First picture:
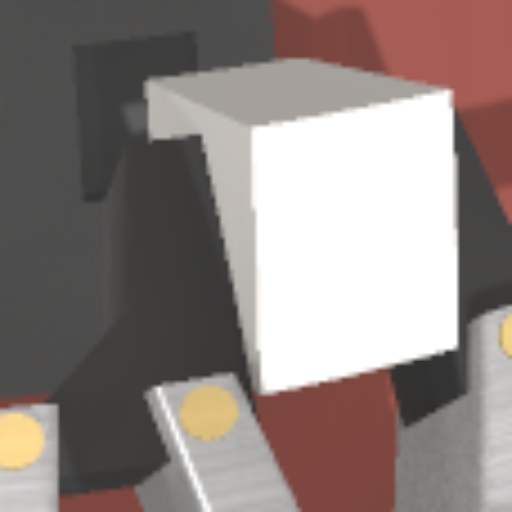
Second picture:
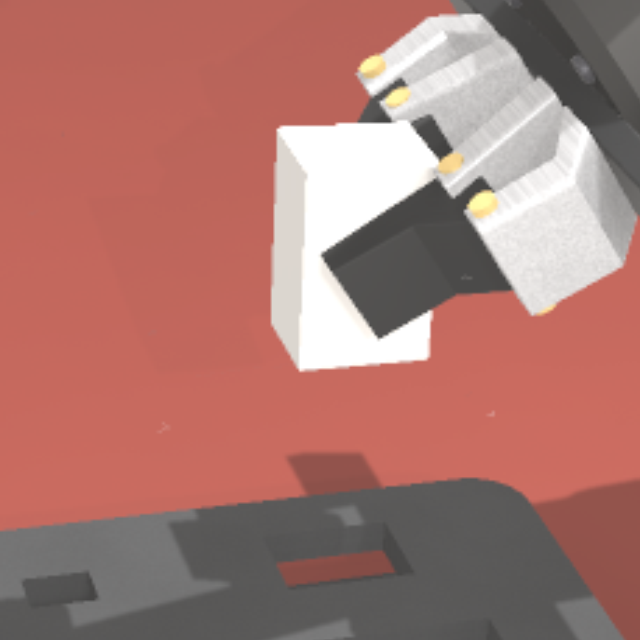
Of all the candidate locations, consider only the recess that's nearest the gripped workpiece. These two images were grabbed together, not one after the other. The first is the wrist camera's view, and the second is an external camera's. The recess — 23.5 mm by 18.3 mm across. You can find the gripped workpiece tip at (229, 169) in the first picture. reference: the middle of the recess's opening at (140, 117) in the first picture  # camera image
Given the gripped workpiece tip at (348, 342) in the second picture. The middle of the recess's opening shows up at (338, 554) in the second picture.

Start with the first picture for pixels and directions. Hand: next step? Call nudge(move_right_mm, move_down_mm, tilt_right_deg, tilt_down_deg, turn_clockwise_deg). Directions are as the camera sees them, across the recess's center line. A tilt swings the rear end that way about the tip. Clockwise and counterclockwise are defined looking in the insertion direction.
nudge(0.0, 0.1, 0, 0, 0)
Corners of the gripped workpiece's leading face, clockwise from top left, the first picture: (149, 83), (295, 61), (304, 250), (160, 275)
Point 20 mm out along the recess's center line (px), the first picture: (175, 138)
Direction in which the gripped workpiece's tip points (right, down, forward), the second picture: [-0.13, 0.84, 0.53]
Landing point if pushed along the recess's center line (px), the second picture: (338, 555)
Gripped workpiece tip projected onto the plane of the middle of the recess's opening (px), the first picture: (139, 117)

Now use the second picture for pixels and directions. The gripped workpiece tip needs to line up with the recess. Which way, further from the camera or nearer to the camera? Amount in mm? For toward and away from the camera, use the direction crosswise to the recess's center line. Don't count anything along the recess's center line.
0 mm
